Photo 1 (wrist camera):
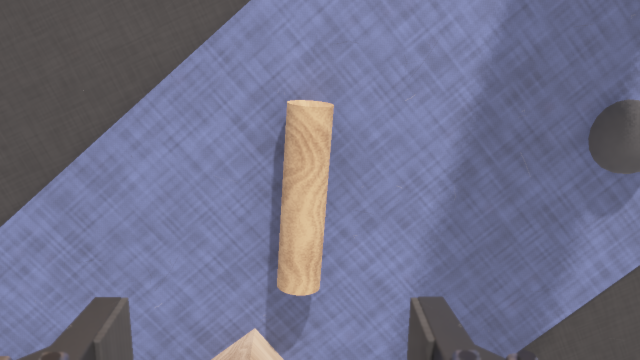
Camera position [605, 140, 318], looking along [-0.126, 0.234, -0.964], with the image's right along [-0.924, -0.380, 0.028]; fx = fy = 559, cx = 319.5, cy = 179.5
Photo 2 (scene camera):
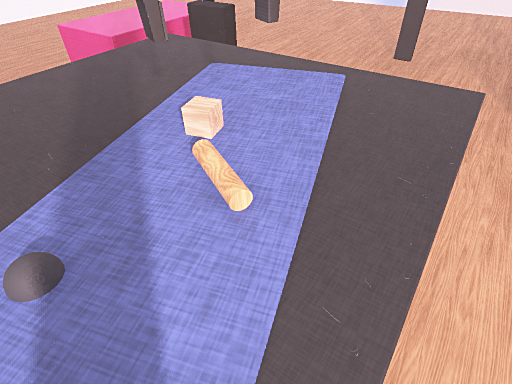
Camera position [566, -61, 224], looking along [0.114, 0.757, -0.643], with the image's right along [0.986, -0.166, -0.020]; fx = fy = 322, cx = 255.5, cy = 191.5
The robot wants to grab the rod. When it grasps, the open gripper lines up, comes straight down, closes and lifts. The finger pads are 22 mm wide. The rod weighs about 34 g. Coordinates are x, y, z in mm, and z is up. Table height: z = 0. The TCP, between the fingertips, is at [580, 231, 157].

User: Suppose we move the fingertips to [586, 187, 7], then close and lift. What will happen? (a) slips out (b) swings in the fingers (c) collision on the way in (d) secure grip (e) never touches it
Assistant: d
